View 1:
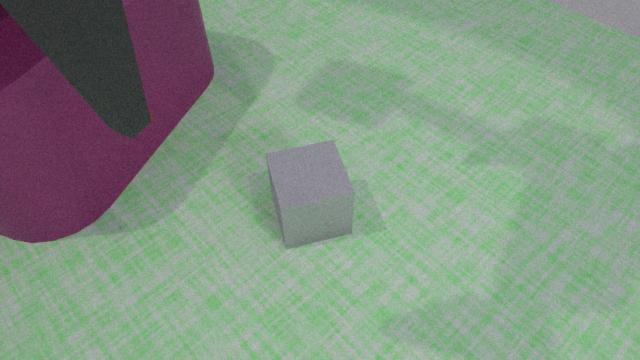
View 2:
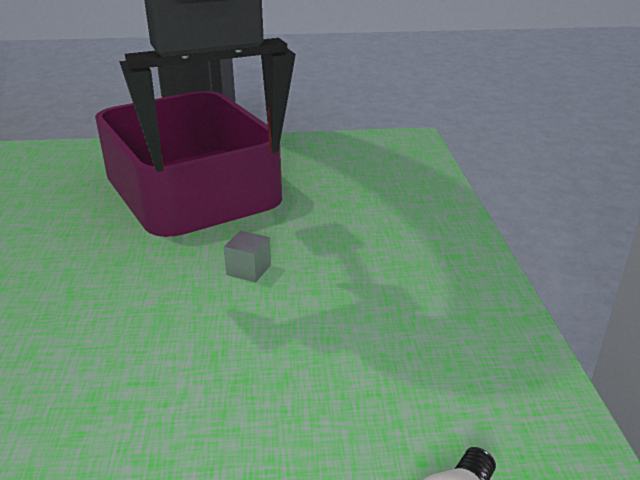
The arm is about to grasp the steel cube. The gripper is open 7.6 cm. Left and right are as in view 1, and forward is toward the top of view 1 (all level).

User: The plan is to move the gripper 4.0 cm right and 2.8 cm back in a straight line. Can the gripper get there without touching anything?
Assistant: Yes.
